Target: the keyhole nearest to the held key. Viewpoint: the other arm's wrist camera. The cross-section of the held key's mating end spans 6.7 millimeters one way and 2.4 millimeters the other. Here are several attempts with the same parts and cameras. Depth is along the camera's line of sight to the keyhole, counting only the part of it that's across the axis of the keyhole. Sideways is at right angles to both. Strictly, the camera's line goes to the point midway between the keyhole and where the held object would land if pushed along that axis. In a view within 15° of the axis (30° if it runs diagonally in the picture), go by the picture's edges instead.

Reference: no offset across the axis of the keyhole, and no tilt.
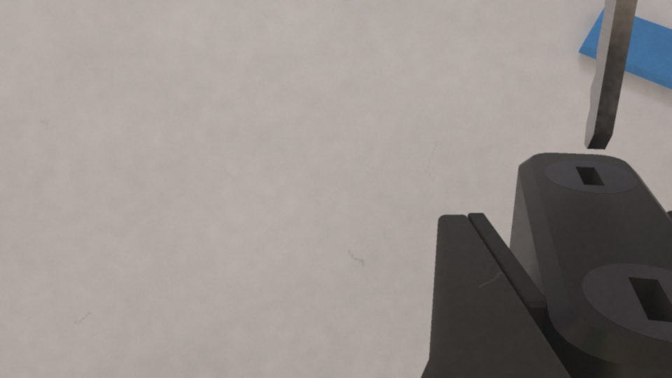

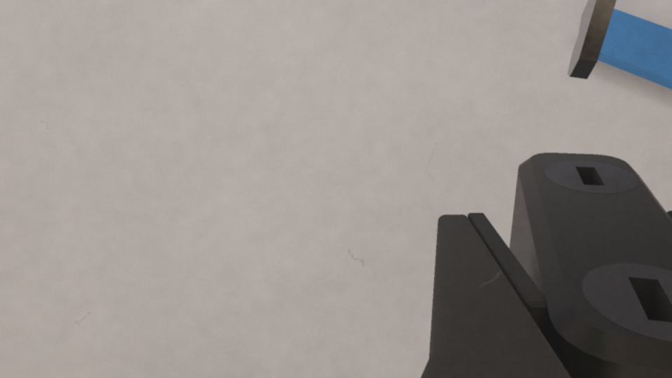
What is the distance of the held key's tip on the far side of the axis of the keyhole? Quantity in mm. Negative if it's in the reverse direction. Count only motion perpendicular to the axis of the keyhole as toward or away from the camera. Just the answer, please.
+2.2
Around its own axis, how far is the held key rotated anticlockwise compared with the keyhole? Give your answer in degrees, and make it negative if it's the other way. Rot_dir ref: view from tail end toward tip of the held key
0
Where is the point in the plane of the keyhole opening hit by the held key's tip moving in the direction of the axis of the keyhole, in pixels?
(563, 167)
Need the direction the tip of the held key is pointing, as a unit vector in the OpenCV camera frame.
[-0.09, 0.89, 0.44]

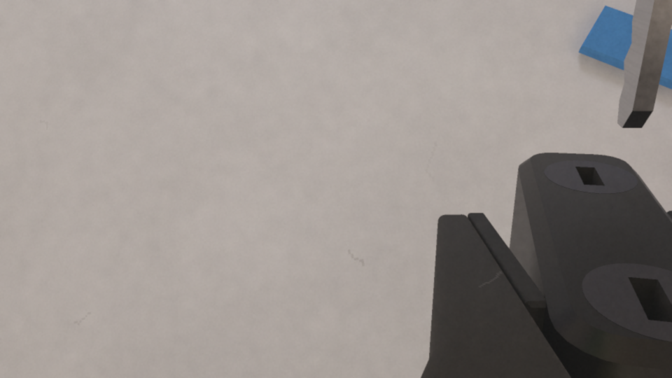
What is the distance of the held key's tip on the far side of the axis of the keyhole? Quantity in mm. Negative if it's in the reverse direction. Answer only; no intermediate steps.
-3.8
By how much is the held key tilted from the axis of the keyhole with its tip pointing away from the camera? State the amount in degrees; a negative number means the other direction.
0
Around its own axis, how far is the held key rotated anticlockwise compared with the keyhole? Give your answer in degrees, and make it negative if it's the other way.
+3
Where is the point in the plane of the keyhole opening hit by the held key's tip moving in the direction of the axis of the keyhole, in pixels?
(616, 189)
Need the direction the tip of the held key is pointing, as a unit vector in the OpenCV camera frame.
[0.04, 0.91, 0.41]

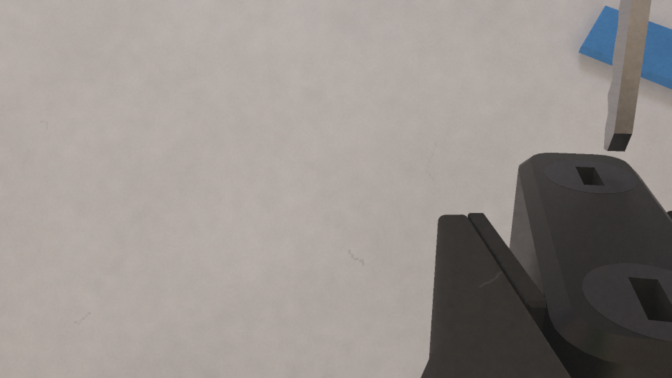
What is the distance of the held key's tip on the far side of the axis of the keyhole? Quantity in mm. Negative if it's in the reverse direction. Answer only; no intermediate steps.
+4.0
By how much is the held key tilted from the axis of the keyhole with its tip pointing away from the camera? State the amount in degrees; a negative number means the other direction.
-10
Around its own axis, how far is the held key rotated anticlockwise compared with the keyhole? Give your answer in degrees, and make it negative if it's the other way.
0
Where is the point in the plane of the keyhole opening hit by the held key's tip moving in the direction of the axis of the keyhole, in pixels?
(610, 169)
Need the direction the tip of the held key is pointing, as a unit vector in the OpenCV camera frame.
[-0.01, 0.97, 0.24]
